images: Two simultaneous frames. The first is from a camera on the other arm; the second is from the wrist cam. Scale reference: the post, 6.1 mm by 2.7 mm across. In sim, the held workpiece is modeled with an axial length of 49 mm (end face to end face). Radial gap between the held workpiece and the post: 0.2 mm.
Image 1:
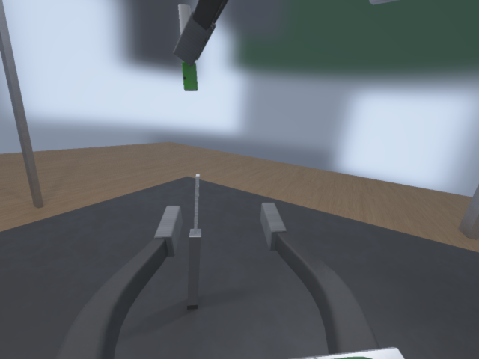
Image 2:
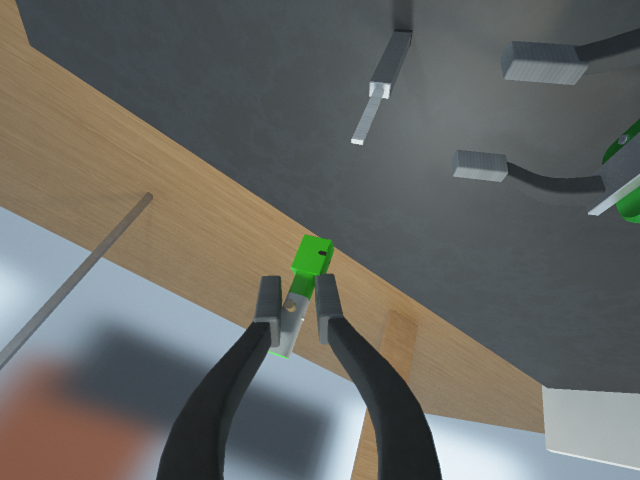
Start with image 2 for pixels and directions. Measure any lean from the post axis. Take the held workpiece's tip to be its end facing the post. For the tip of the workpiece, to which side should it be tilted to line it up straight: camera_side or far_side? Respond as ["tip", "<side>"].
["tip", "far_side"]

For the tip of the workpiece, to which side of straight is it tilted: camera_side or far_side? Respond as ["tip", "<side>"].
["tip", "camera_side"]

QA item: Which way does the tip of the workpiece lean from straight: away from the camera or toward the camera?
The tip leans 6° toward the camera.

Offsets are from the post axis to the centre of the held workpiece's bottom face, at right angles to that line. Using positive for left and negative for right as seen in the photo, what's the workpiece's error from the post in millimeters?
-2.4 mm

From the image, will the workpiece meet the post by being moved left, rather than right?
Yes

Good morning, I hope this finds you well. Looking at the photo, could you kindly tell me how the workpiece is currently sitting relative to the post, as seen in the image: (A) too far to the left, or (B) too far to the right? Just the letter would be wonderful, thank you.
B

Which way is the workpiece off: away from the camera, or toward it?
away

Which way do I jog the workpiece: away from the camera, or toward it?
toward

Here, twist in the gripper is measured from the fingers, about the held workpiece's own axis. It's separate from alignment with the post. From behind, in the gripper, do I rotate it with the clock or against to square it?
with

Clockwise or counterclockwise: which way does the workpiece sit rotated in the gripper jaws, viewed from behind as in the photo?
Counterclockwise
